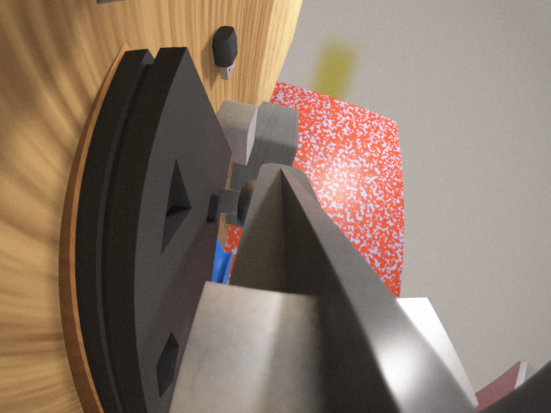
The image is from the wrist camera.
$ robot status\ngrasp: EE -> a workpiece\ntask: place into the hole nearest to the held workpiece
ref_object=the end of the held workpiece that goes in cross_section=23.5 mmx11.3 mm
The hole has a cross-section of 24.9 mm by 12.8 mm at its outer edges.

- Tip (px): (222, 200)
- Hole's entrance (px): (214, 209)
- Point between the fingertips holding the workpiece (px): (275, 200)
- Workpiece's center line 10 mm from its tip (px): (242, 204)
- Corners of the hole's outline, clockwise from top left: (211, 195), (220, 198), (216, 221), (206, 223)
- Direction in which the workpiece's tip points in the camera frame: [-0.99, -0.16, -0.05]
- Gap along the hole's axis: 0.0034 m
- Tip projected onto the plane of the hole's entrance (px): (216, 199)
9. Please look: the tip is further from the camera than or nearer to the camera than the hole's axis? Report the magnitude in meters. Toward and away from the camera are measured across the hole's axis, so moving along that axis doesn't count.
Can't tell exactly from this view: probably between 0.0050 m nearer and 0.0060 m further. I'd look again from closer, or from another side.
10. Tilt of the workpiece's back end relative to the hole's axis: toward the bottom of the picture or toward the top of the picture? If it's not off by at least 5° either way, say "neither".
neither
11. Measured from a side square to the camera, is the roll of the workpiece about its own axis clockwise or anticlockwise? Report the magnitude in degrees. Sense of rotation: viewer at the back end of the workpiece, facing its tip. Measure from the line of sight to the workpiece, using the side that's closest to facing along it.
2° clockwise
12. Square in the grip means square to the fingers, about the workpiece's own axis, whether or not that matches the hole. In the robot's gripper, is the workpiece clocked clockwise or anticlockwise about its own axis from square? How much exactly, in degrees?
29° clockwise
